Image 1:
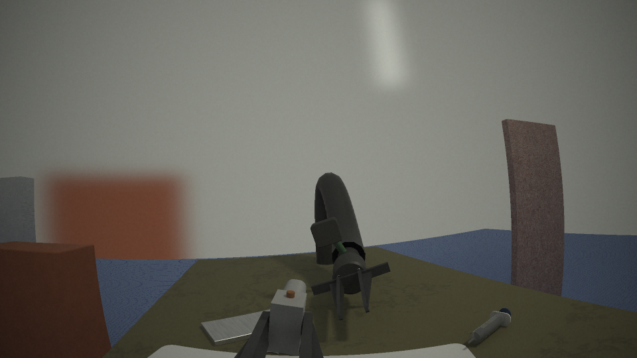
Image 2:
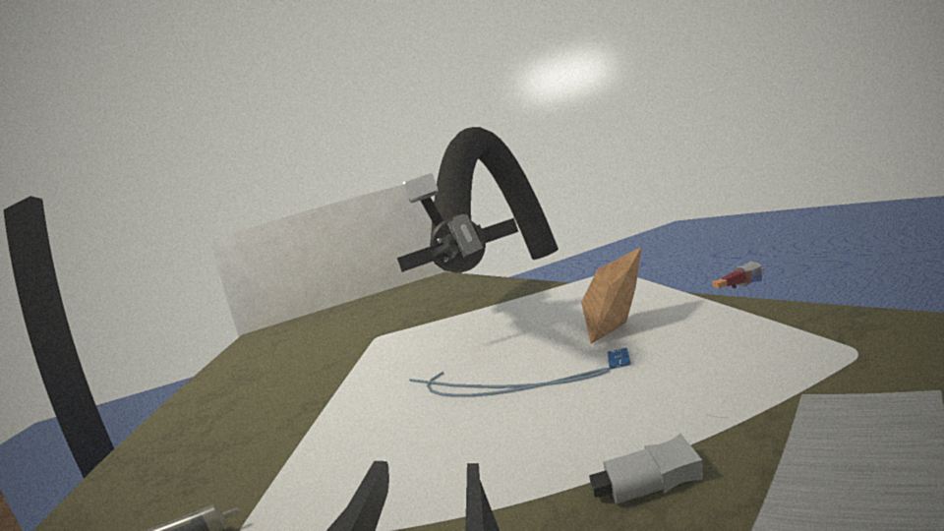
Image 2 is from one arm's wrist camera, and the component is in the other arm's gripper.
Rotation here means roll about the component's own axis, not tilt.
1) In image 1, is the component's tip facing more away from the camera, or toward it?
Away
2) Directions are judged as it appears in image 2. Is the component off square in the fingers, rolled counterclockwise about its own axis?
Yes
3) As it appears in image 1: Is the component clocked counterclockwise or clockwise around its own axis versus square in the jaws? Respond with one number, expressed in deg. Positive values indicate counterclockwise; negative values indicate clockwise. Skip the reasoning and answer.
-7
